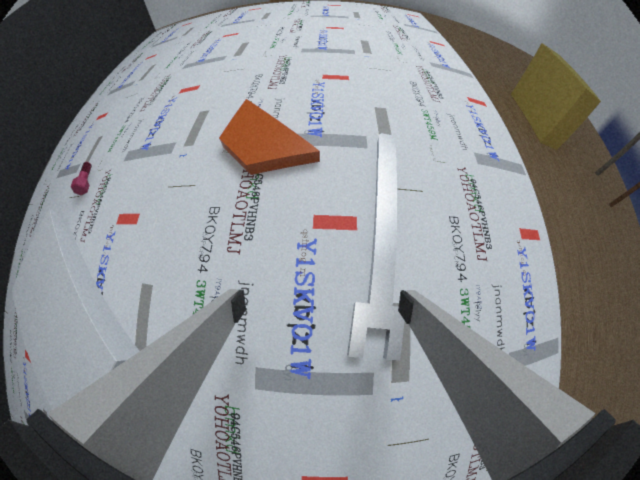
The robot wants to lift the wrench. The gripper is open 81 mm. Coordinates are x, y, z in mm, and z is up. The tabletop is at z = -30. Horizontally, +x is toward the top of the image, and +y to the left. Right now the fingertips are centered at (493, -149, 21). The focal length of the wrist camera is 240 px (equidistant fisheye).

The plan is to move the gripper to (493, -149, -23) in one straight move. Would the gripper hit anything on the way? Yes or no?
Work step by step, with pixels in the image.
Path of the gripper's tip: (322, 302) to (321, 308)
Height above the table: 51 mm to 7 mm
After 39 mm, a finger hits the wrench at (382, 313).
Answer: Yes

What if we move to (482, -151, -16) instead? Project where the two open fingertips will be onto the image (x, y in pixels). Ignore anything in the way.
(265, 323) and (386, 323)

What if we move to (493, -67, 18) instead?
(134, 289) and (245, 301)
